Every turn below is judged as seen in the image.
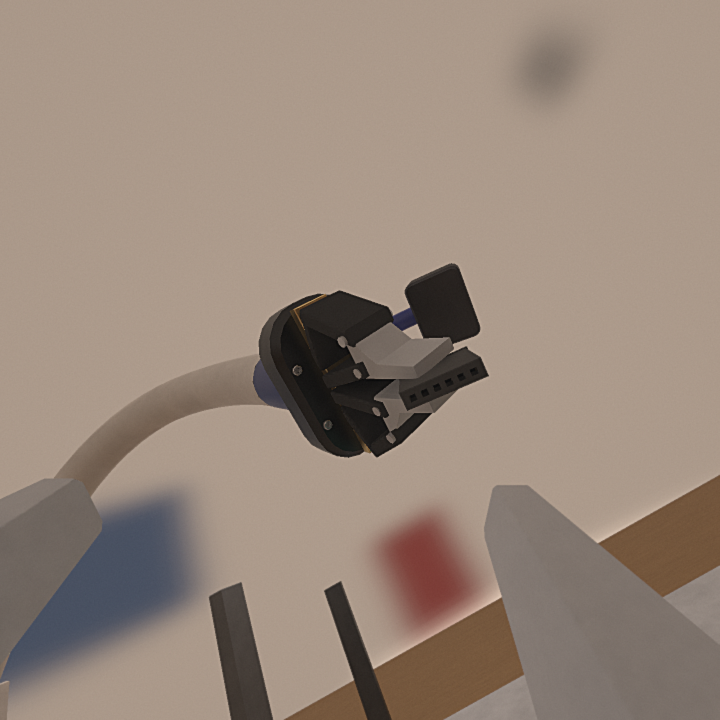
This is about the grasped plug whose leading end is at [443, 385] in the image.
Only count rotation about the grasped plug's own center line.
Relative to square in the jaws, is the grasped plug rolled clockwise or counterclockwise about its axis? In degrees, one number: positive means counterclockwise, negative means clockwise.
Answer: 2
